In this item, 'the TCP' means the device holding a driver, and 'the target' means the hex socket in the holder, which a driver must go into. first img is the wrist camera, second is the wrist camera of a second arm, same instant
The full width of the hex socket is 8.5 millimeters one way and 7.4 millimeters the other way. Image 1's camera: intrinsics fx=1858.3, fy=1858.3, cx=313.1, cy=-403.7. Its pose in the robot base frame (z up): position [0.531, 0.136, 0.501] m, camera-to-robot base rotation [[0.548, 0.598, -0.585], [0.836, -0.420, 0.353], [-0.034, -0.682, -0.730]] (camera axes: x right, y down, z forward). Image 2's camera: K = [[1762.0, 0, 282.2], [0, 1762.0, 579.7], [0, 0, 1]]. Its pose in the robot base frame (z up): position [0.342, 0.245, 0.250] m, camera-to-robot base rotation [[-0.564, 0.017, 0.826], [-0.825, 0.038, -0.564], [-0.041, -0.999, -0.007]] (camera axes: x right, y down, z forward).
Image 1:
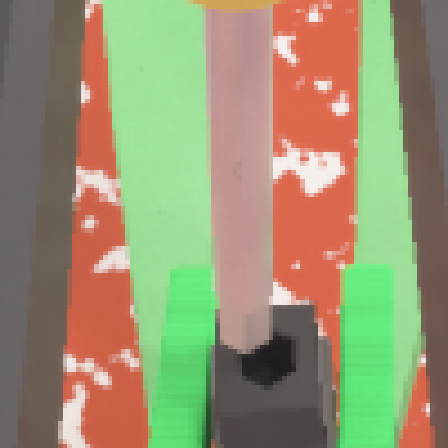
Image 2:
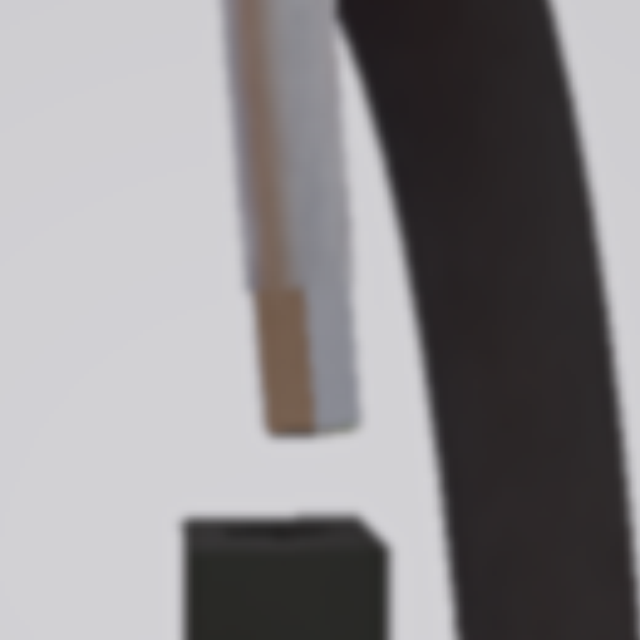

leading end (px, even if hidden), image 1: [244, 329]
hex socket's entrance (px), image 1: [266, 355]
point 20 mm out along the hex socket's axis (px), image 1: [253, 270]
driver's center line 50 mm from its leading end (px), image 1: [239, 86]
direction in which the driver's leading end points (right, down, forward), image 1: [-0.01, 0.79, 0.61]
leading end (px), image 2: [311, 432]
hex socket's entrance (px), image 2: [280, 529]
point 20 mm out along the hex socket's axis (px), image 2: [277, 238]
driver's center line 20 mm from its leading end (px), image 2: [288, 138]
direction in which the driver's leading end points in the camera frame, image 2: [0.08, 0.98, 0.17]
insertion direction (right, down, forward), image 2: [0.01, 0.99, 0.17]
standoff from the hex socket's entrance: 7 mm
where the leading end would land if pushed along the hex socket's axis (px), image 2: [312, 528]
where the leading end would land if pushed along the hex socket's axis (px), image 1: [248, 357]
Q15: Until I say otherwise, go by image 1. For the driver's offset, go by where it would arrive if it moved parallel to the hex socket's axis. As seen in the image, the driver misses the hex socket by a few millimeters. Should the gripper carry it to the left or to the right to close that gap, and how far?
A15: To the right, 2 mm
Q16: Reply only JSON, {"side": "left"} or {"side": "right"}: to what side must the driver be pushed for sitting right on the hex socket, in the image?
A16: {"side": "right"}
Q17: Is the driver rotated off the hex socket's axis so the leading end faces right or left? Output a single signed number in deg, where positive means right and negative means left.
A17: -4.2
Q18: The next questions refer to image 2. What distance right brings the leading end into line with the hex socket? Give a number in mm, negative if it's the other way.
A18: -2
